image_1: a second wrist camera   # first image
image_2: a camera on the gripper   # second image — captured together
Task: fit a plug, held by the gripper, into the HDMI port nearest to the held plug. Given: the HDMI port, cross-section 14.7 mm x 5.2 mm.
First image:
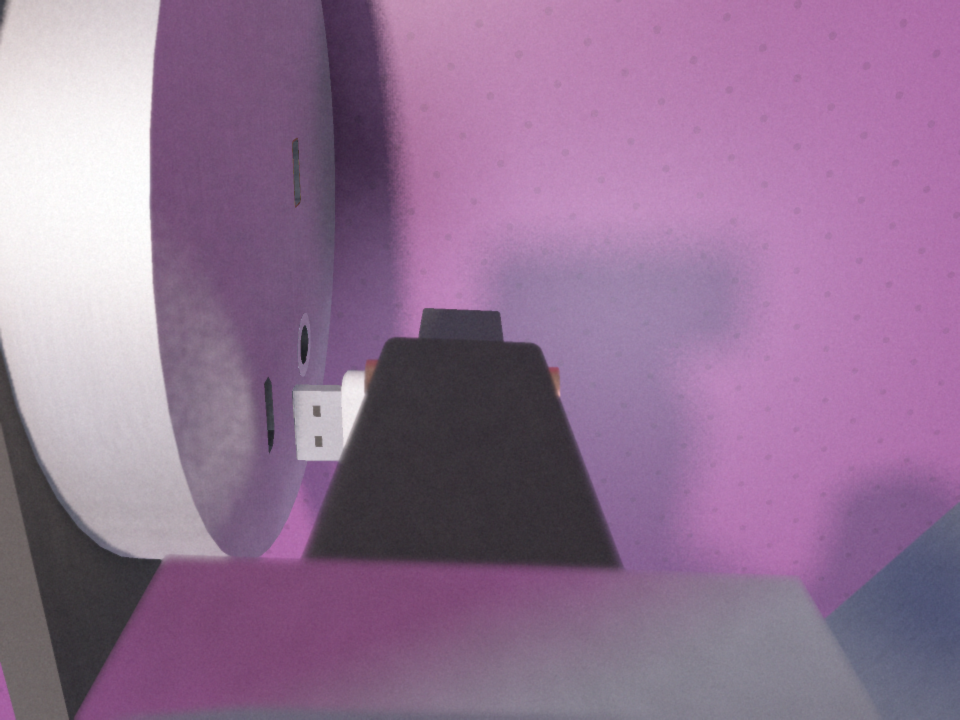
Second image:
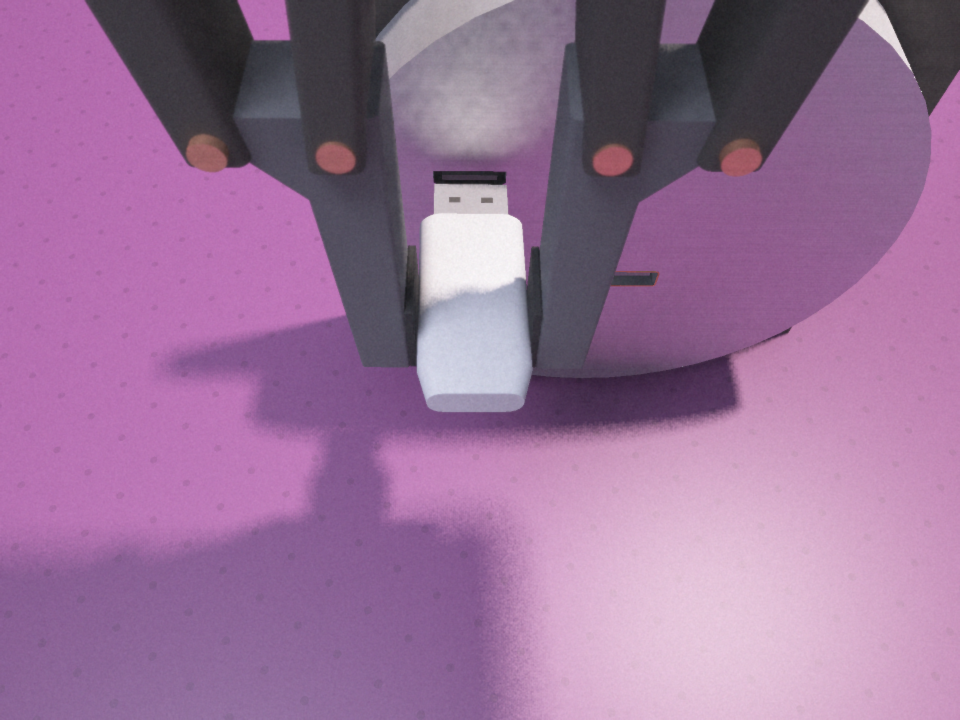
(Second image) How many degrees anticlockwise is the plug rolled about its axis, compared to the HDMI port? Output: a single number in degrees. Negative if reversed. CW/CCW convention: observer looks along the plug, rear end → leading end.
-2
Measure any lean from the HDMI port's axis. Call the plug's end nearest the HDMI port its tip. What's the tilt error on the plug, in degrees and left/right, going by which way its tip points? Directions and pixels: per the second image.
2° left
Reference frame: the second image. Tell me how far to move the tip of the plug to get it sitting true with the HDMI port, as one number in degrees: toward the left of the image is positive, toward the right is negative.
-2°
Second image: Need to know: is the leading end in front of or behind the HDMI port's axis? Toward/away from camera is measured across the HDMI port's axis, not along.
in front
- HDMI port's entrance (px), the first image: [269, 413]
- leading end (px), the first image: [296, 420]
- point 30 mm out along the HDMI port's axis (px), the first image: [431, 419]
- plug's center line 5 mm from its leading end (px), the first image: [324, 420]
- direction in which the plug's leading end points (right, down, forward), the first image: [-1.00, -0.02, -0.01]
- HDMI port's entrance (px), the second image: [469, 180]
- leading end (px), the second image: [470, 191]
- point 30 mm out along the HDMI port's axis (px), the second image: [468, 301]
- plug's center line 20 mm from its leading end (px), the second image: [472, 272]
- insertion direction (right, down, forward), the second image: [0.00, -0.85, 0.52]
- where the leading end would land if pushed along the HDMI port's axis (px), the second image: [470, 171]
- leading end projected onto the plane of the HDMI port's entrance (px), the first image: [266, 419]
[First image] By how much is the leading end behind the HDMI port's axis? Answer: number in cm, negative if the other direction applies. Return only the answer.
-0.22
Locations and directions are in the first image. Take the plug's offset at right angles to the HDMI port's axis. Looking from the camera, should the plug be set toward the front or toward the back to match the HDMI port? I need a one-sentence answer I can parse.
It should be set toward the back.
